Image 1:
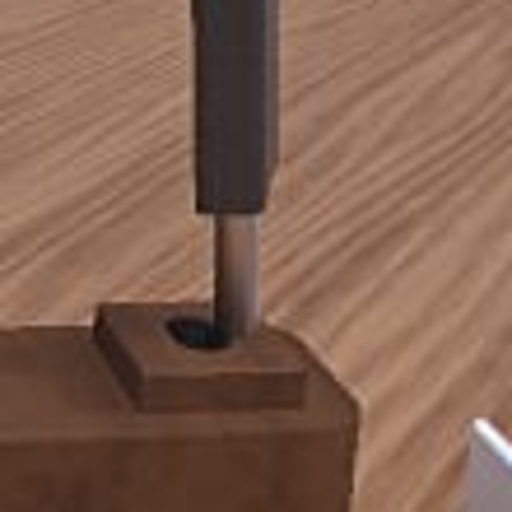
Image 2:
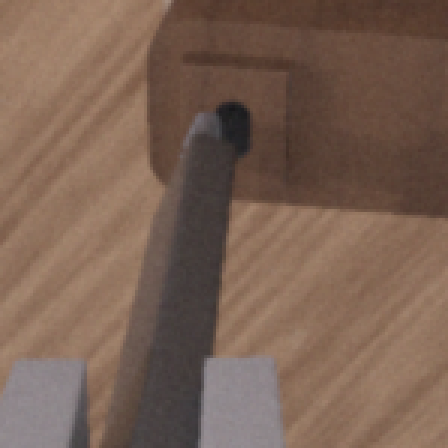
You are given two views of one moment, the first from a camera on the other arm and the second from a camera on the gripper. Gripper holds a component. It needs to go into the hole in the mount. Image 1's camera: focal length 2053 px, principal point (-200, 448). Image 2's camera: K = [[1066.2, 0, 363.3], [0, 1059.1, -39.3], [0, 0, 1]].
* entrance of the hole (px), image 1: (197, 333)
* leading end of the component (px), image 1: (237, 321)
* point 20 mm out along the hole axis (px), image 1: (210, 155)
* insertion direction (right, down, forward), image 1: [0.00, 0.92, 0.38]
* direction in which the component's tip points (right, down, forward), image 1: [0.10, 0.89, 0.45]
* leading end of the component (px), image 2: (202, 136)
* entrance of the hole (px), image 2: (232, 130)
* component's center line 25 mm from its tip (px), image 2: (188, 220)
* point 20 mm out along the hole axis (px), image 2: (211, 201)
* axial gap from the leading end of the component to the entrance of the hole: 0.9 mm
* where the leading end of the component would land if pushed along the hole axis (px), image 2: (203, 133)
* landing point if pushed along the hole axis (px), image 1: (237, 328)
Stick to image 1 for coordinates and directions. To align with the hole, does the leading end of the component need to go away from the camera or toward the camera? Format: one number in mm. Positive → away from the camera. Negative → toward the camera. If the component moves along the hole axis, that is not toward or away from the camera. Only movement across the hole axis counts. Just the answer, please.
-2.4
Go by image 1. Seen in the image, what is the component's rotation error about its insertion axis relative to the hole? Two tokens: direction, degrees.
clockwise 22
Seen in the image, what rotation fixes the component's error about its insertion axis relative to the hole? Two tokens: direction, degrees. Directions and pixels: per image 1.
anticlockwise 22
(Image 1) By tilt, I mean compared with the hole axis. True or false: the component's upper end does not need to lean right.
false
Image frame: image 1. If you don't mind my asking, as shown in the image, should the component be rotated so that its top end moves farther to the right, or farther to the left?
Its top end should move 5° farther to the right.
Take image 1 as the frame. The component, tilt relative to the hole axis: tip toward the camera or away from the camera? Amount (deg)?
5° away
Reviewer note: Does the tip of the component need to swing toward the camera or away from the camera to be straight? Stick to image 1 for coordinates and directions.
The tip needs to swing 5° toward the camera.
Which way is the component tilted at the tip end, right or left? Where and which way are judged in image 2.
Left
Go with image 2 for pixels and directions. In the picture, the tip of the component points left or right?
left
